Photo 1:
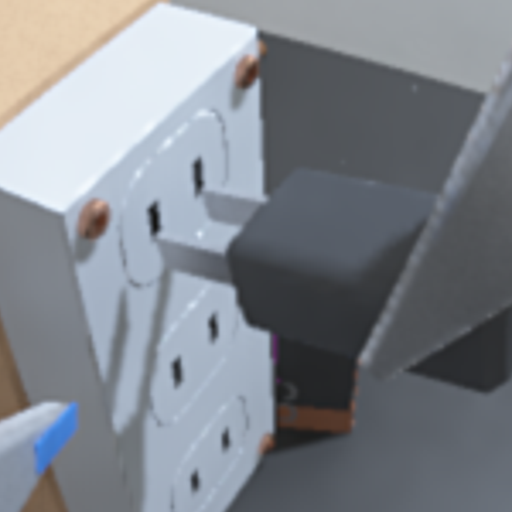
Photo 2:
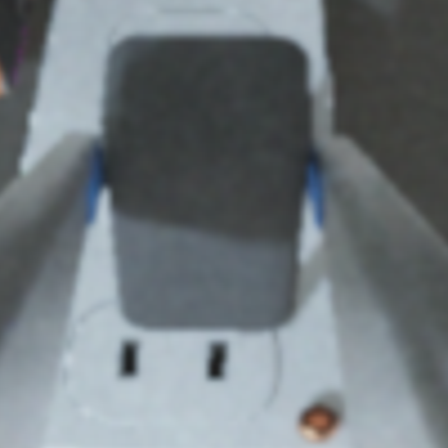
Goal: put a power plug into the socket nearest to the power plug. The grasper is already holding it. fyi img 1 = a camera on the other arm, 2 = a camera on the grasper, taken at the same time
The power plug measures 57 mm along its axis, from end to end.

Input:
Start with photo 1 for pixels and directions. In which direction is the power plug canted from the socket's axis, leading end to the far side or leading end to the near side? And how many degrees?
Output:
far side, 8°

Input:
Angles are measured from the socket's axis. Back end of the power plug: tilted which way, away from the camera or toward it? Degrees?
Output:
Toward the camera, 8°

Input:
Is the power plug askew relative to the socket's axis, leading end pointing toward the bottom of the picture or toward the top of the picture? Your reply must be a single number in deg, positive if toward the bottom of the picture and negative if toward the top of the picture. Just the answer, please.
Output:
6

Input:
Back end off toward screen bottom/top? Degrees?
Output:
Toward screen top, 6°

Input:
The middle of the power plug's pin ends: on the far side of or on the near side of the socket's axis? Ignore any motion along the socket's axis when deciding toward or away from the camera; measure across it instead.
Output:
near side
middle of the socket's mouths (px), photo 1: (177, 198)
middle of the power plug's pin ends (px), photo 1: (183, 224)
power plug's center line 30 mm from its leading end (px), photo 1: (352, 264)
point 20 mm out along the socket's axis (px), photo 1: (284, 238)
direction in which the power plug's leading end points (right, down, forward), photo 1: [-0.85, -0.20, 0.49]
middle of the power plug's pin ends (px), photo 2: (207, 341)
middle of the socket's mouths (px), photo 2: (173, 359)
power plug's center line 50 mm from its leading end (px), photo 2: (207, 117)
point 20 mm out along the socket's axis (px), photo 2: (170, 266)
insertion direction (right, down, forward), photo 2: [0.04, 0.86, 0.51]
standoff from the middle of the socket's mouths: 5 mm
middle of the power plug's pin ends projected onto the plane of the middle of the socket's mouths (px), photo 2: (207, 360)
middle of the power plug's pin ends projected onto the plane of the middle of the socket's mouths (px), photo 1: (159, 215)

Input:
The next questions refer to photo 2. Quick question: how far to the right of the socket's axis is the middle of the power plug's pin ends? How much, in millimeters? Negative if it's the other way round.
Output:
5
